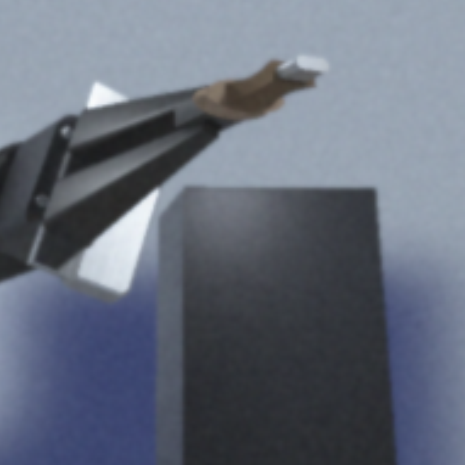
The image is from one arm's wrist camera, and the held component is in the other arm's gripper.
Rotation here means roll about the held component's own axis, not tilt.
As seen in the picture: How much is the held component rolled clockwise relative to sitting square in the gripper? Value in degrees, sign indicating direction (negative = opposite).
-20
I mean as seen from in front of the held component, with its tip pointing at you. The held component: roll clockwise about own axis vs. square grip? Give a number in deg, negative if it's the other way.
-20
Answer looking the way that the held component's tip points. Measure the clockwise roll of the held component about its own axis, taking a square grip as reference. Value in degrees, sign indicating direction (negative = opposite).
20
